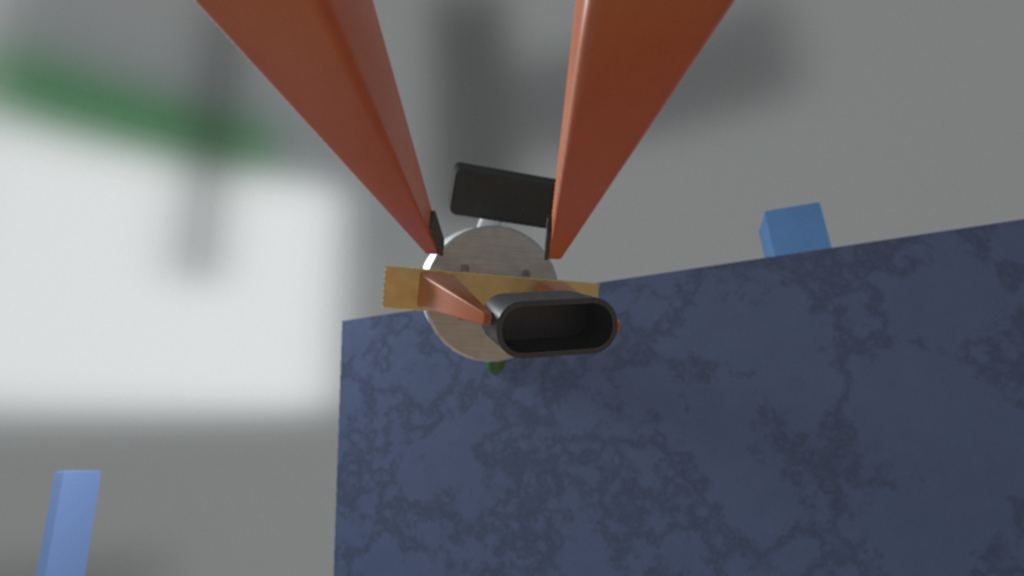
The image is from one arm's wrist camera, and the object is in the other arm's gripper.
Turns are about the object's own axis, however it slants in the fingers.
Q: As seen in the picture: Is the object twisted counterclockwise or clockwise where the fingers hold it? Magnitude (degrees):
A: counterclockwise, 7 deg
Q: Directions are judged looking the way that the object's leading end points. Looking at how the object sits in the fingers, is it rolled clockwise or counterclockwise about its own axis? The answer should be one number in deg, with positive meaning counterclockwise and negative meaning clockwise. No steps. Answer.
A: -7
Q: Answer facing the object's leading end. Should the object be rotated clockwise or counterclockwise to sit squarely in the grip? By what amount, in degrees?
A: clockwise, 7 deg
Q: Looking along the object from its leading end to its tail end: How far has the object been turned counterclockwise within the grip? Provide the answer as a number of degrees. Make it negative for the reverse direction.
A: 7
